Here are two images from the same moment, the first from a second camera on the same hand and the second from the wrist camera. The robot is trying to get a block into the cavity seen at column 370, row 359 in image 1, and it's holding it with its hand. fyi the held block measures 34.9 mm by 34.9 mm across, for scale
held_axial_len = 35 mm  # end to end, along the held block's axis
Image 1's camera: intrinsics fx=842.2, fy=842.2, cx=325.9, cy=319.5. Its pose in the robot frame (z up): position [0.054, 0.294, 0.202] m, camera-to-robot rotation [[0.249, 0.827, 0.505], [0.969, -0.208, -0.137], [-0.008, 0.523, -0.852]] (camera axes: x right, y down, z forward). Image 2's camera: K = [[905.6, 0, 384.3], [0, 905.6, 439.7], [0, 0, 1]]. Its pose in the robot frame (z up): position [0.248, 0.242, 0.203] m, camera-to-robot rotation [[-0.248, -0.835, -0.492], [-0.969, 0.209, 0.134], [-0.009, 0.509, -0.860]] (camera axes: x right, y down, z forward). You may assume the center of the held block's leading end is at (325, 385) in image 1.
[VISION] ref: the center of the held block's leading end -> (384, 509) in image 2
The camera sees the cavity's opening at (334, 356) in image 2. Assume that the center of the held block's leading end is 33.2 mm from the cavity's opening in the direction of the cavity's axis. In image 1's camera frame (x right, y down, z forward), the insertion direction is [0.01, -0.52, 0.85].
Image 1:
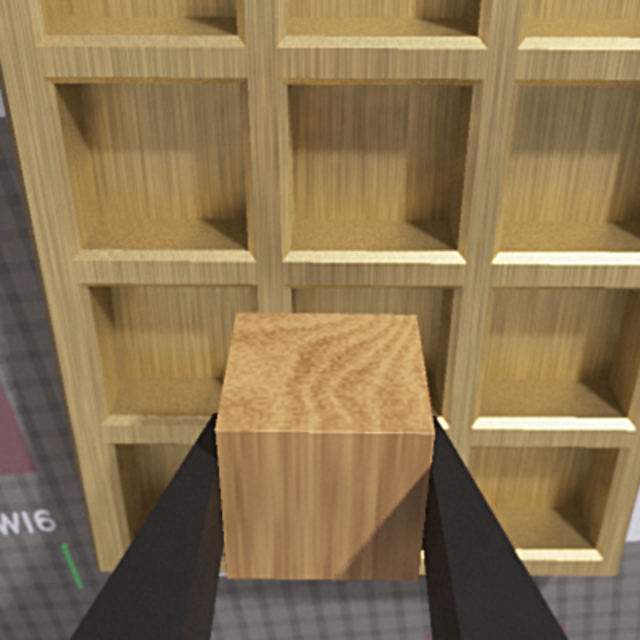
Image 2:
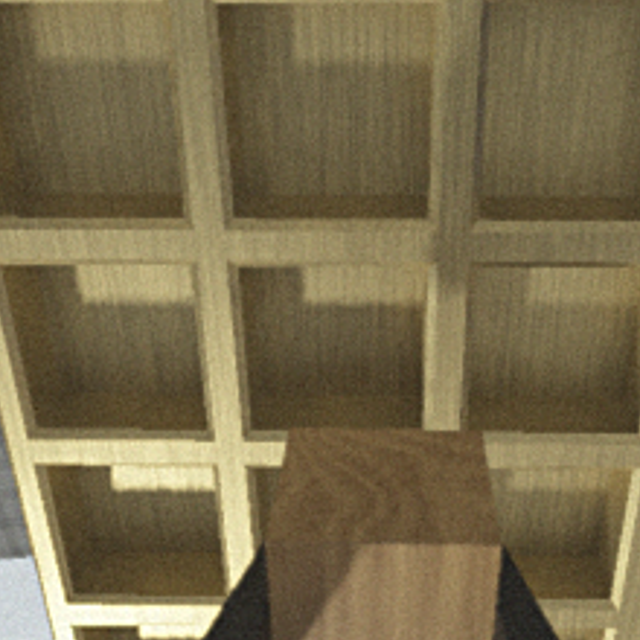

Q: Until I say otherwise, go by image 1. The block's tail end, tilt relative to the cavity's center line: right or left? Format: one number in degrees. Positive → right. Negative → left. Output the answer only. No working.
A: 0
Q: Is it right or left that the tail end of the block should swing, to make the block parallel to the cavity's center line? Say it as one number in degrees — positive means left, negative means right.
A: 0
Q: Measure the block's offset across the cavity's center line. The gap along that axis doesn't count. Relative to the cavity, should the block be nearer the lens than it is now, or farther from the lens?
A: Farther
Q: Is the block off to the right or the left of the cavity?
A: It's off to the left.
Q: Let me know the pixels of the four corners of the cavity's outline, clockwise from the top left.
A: (290, 291), (455, 292), (442, 422), (293, 421)
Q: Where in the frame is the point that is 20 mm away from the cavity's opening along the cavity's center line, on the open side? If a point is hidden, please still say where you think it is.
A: (373, 409)
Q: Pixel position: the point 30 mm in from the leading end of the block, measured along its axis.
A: (324, 488)
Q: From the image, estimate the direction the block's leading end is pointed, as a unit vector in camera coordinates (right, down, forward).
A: [0.01, -0.54, 0.84]
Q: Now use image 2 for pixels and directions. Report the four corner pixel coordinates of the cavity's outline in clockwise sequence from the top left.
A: (236, 268), (428, 270), (423, 436), (250, 434)
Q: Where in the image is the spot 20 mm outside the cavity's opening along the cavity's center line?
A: (328, 401)
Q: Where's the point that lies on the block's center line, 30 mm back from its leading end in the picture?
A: (382, 612)
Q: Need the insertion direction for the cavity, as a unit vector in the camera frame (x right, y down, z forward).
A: [0.01, -0.51, 0.86]
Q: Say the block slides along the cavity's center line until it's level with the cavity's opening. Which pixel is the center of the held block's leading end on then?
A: (385, 423)
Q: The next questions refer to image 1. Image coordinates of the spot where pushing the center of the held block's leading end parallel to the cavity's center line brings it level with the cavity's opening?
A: (326, 303)
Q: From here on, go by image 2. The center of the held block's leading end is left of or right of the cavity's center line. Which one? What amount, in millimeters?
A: right, 12.1 mm
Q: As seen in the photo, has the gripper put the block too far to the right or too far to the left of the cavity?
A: It has put it too far to the right.
